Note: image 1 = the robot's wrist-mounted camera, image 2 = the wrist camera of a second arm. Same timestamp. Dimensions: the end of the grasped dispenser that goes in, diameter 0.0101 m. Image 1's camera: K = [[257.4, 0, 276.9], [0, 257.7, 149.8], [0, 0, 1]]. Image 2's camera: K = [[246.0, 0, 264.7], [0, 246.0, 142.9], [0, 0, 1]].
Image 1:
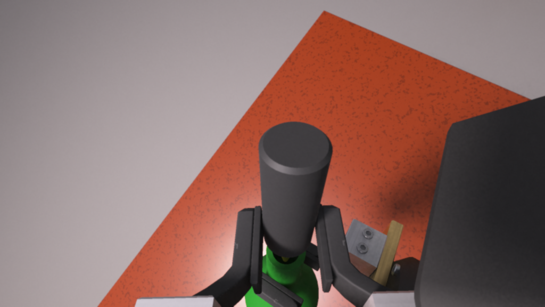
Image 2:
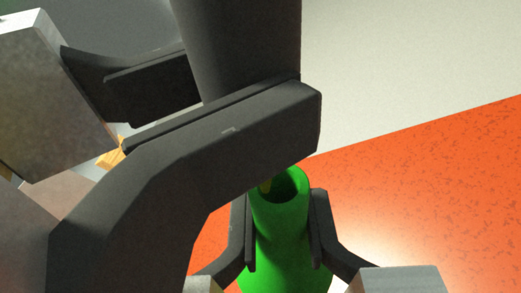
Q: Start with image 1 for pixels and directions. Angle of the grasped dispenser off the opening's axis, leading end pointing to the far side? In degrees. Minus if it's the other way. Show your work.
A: Leading end at [285, 259]
50 mm back along its center line: [291, 185]
If it were straight, that would be at [293, 185]
The difference has a component of 0.6 px to the near side
At about 3.05 px/mm, that's 0.6 / 3.05 = 0.2 mm
Its tail end leans asin(0.2 / 50) = 0° that way
Answer: 0

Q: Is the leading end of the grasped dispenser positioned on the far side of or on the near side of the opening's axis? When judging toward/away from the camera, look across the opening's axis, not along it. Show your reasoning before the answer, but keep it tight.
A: Image 1: leading end at [285, 259], opening at [285, 250]
Image 2: leading end at [265, 190], opening at [278, 184]
Let g be the gap along the axis, d the offset away from image 1's camera, and s the offset to the right in image 1
s ≈ 0.2 mm
In image 1 it looks -3.3 mm out along the axis: 0.39 g + 0.92 d = -3.3
In image 2 it looks -1.3 mm out along the axis: 0.56 g + 0.33 d - 0.76 s = -1.3
Solving: g = 0.1 mm, d = -3.6 mm
Answer: Near side
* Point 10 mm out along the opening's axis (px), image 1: [287, 239]
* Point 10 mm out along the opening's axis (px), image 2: [276, 159]
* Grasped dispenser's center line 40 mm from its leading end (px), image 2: [242, 33]
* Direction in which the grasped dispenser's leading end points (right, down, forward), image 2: [0.08, 0.69, 0.72]
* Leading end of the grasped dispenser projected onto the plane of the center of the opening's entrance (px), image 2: [265, 190]
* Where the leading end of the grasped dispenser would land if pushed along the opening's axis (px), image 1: [285, 259]
